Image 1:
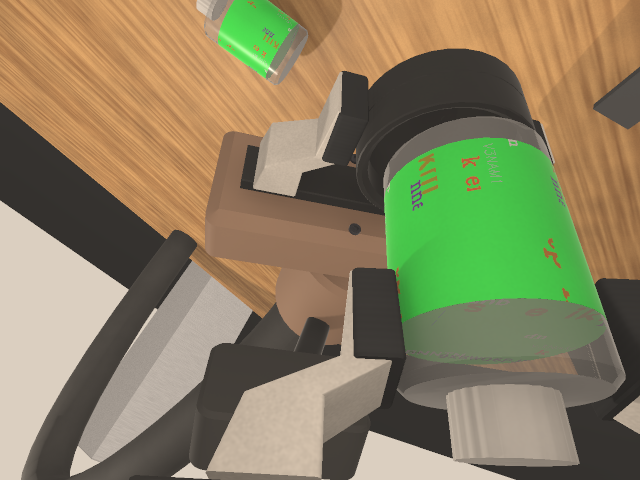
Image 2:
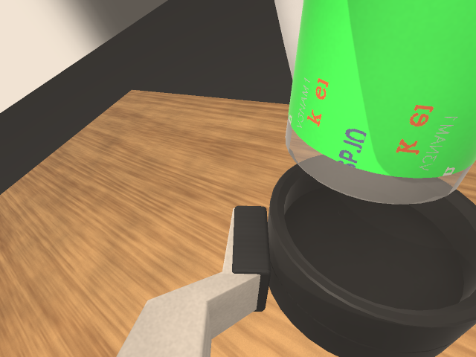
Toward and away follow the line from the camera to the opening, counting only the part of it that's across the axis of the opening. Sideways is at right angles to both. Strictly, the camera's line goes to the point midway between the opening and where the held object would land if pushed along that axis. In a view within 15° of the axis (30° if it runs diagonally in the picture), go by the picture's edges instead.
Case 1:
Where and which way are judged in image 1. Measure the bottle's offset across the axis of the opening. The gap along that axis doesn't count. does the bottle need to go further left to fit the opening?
yes

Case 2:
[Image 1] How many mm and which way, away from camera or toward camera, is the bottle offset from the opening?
11.7 mm toward the camera.

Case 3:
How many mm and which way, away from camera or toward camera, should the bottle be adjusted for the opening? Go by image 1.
11.7 mm away from the camera.
